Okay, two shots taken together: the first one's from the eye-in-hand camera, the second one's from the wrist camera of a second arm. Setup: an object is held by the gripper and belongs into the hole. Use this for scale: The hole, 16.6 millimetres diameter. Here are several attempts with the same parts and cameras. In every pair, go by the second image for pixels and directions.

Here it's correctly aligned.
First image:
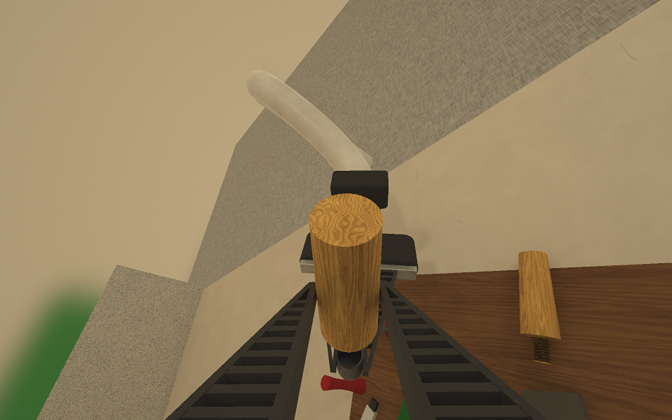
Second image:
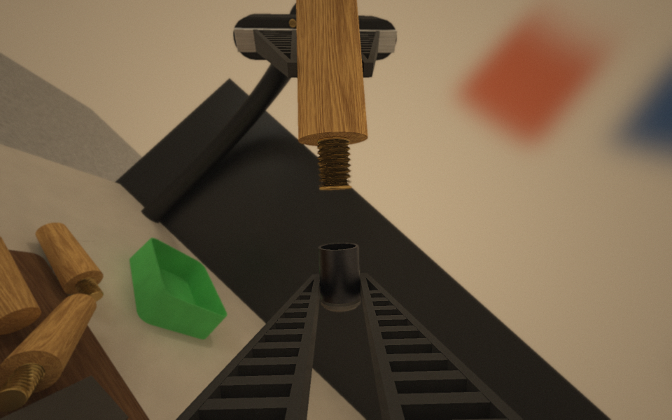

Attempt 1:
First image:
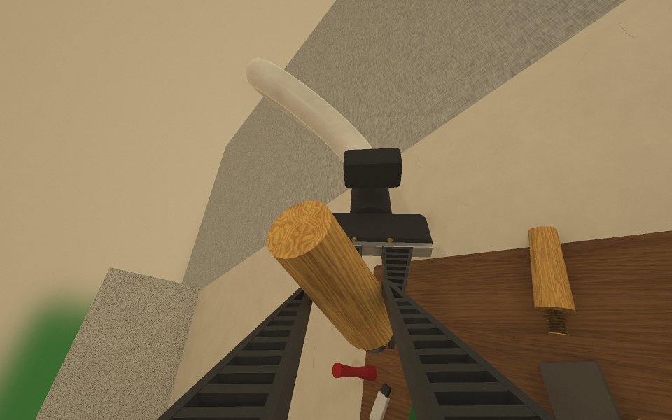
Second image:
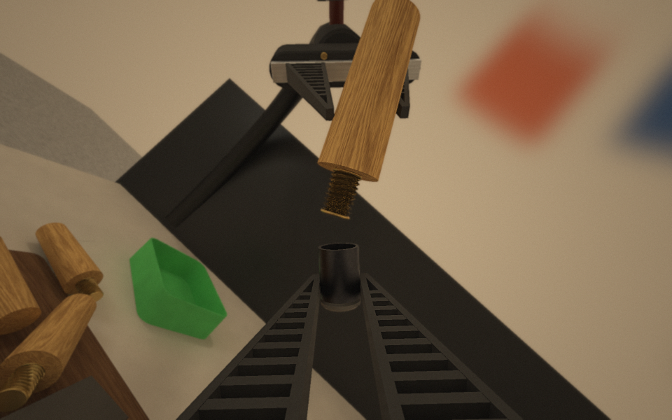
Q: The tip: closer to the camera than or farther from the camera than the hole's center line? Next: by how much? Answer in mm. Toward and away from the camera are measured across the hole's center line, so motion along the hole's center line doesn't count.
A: Farther, 11 mm

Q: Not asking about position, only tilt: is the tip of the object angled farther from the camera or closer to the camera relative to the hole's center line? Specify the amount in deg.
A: Closer, 3°

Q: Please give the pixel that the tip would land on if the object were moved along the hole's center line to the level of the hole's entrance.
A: (336, 242)

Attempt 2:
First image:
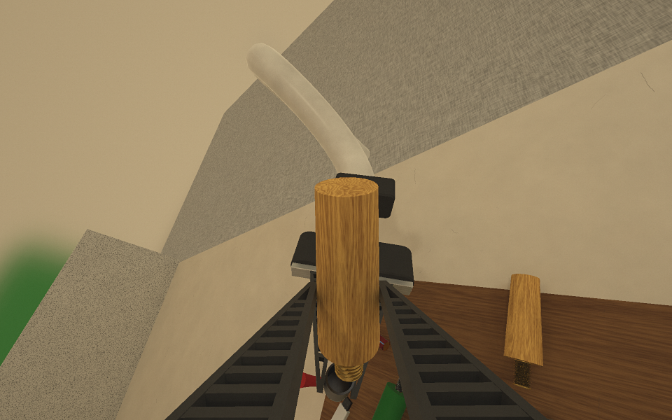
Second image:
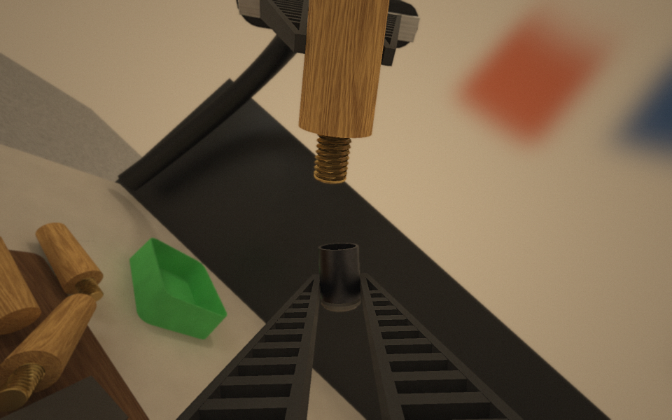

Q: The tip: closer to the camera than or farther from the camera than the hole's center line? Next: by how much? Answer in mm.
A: Farther, 2 mm

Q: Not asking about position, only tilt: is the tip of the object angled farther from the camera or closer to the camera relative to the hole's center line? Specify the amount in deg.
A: Farther, 24°

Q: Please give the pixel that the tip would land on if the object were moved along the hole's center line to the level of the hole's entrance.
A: (333, 245)
